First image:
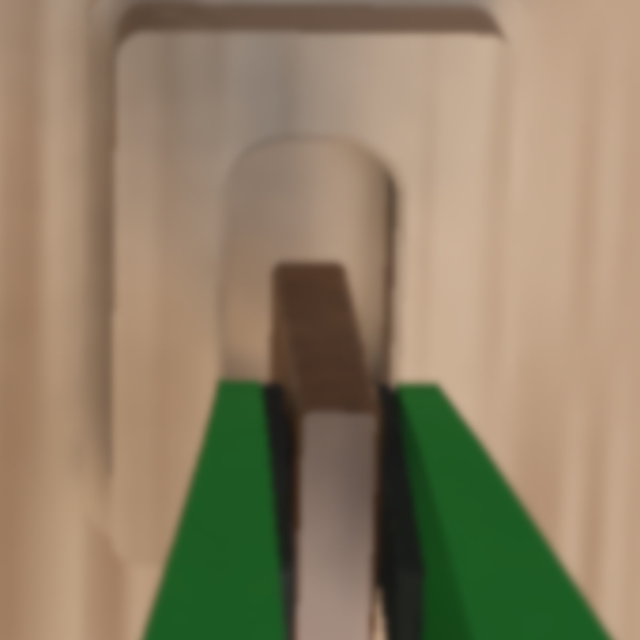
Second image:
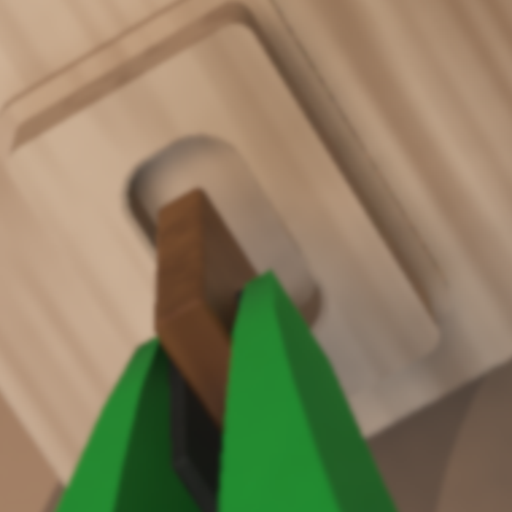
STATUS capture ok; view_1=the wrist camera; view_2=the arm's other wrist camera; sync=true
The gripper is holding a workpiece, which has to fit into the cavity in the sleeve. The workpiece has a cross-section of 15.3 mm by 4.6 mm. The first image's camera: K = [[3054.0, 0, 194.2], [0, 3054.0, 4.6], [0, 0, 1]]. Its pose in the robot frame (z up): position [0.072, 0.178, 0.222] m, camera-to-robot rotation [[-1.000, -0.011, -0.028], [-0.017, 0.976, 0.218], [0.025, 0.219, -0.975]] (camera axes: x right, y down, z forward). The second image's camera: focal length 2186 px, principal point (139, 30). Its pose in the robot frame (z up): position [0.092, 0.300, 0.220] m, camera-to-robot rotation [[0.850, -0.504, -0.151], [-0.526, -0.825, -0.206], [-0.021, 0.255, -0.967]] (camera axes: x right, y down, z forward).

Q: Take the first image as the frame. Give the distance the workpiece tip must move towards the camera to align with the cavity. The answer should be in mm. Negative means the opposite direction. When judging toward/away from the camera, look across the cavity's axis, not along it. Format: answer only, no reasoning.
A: +1.6
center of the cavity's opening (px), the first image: (310, 305)
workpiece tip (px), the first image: (306, 378)
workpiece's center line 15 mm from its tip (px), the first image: (322, 467)
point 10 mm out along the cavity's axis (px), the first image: (320, 356)
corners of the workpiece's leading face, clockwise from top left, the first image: (271, 259), (346, 259), (339, 495), (265, 495)
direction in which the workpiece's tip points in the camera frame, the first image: [-0.03, -0.22, 0.98]
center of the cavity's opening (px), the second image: (225, 252)
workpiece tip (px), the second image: (224, 268)
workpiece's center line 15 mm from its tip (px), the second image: (227, 336)
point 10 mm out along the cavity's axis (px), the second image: (227, 293)
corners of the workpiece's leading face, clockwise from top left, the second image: (154, 209), (200, 182), (292, 326), (247, 352)
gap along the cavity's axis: 9.0 mm
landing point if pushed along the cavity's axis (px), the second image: (222, 232)
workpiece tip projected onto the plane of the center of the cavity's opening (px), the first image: (297, 331)
